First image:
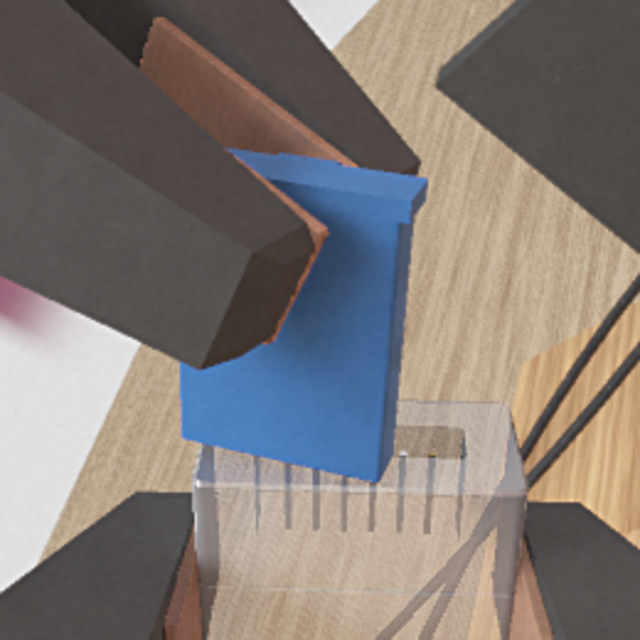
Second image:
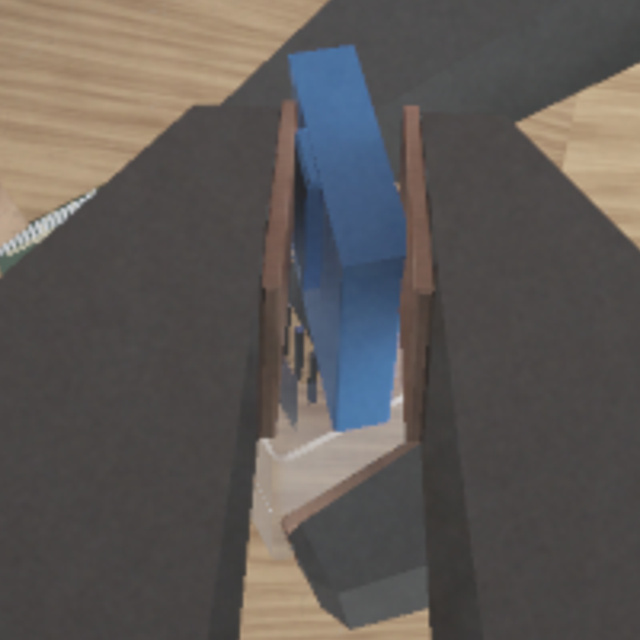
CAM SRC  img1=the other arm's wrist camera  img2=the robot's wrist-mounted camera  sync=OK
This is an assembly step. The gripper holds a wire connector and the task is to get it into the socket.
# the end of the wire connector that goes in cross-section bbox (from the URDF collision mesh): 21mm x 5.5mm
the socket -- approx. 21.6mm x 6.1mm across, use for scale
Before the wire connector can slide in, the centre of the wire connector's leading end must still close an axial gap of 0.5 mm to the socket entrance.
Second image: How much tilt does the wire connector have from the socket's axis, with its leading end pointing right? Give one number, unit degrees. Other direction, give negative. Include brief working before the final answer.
Leading end at [338, 330]
20 mm back along its center line: [344, 211]
If it were straight, that would be at [346, 217]
The difference has a component of 1.9 px left
At about 11.31 px/mm, that's 1.9 / 11.31 = 0.2 mm
Its tail end leans asin(0.2 / 20) = 1° that way, so its leading end points right
So: +1

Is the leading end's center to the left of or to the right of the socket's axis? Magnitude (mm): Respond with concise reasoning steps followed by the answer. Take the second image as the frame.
Leading end at [338, 330], socket at [279, 285]
Gap along the axis ≈ 0.5 mm
Pushed straight in, it lands at [338, 333]
Its miss has a component of 60.5 px right
Scale that way ≈ 10.02 px/mm
Offset = 60.5 / 10.02 = 6.0 mm
So: 6.0 mm right

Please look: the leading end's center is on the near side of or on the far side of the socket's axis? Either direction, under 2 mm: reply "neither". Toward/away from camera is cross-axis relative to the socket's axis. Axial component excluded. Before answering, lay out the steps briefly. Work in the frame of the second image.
The second image: leading end at [338, 330], socket at [279, 285]
The first image: leading end at [286, 448], socket at [360, 439]
Let g be the gap along the axis, d the offset away from the second image's camera, and s the offset to the right in the second image
s ≈ 6.0 mm
In the second image it looks -4.3 mm out along the axis: 0.51 g + 0.86 d - 0.04 s = -4.3
In the first image it looks -1.1 mm out along the axis: 0.84 g - 0.27 d - 0.47 s = -1.1
Solving: g = 0.4 mm, d = -5.0 mm
So: near side

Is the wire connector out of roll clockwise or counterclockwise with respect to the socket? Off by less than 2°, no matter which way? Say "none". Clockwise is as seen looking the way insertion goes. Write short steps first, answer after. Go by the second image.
Across its leading end, its midline runs from [310, 336] to [365, 325]
Matched to the socket, that would run from [313, 342] to [362, 319]
So it's rolled about 16° clockwise
So: clockwise

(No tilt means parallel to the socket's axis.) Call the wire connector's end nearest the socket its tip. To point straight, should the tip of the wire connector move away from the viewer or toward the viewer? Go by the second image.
away

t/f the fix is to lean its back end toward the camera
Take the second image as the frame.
true

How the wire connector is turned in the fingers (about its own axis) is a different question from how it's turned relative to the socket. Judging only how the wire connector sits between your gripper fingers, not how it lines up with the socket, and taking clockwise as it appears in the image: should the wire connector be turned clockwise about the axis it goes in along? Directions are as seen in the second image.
Yes

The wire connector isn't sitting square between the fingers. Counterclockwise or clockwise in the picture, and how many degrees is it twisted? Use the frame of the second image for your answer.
Counterclockwise, 14°
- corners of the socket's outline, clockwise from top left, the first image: [258, 421], [463, 426], [467, 459], [252, 453]
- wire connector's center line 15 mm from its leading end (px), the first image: [290, 314]
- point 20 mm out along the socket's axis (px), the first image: [365, 259]
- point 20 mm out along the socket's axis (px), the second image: [281, 170]
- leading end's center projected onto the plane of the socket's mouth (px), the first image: [286, 452]

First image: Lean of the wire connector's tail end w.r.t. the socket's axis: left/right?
right

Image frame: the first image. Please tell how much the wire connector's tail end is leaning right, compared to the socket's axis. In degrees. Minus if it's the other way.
+2
